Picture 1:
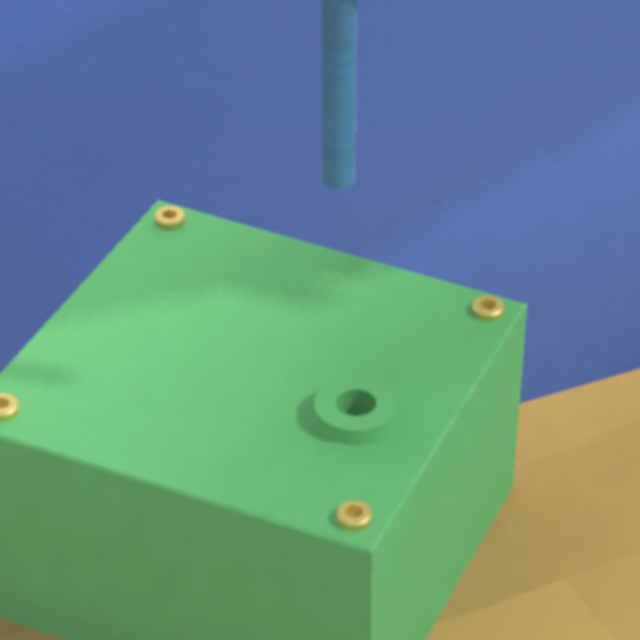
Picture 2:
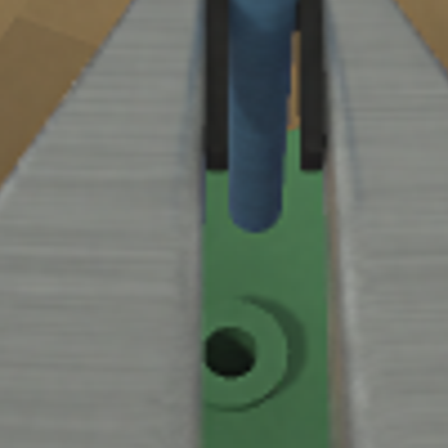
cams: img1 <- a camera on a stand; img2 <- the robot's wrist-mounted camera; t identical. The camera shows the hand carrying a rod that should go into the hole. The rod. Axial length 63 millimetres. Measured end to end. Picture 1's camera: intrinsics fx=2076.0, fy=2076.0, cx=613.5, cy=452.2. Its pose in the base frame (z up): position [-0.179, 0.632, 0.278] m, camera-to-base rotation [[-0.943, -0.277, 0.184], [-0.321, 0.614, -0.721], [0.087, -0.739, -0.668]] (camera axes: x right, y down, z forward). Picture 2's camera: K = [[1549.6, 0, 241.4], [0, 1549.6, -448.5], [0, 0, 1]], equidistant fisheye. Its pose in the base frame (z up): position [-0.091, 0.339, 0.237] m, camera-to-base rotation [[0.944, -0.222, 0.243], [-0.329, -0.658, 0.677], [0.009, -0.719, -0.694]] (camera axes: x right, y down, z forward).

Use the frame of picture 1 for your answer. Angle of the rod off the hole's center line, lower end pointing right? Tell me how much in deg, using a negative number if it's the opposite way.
-0.2

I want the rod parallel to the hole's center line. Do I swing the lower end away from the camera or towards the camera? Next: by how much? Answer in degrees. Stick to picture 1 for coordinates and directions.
0.0°
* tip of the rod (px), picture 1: [338, 179]
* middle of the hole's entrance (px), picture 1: [356, 402]
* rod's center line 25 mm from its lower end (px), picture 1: [339, 36]
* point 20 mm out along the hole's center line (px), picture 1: [356, 308]
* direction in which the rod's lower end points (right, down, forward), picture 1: [-0.09, 0.74, 0.67]
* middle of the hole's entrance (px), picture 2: [230, 352]
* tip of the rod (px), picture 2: [255, 208]
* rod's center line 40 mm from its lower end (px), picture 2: [262, 14]
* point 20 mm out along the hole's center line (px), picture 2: [230, 302]
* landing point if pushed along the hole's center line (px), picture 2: [249, 339]
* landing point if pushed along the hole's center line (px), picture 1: [339, 401]
